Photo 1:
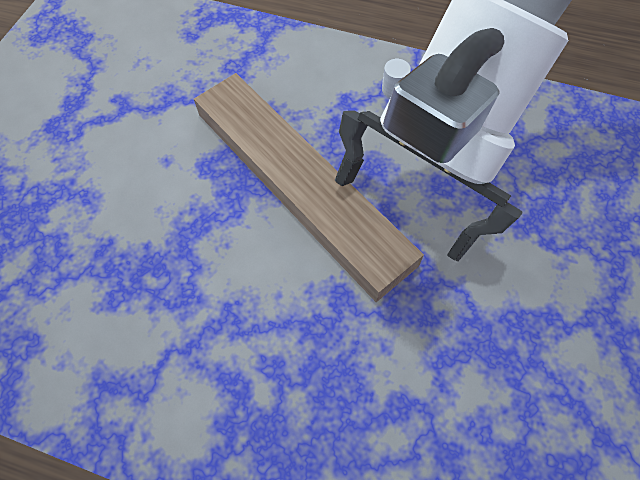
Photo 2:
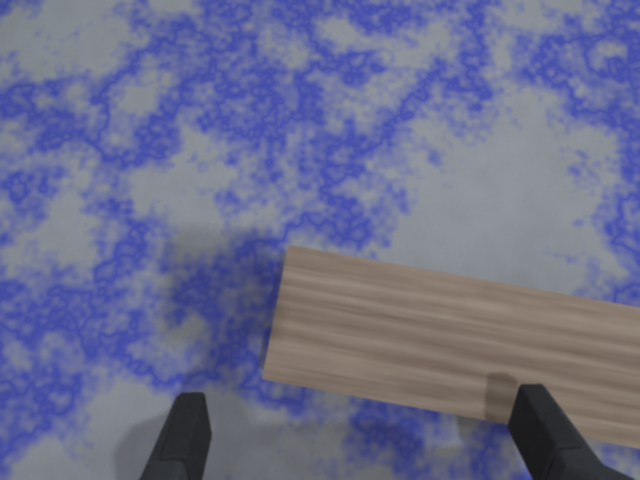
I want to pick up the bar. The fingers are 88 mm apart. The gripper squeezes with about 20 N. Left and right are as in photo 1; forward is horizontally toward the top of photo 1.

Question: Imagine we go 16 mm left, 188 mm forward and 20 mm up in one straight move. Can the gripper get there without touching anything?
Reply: Yes
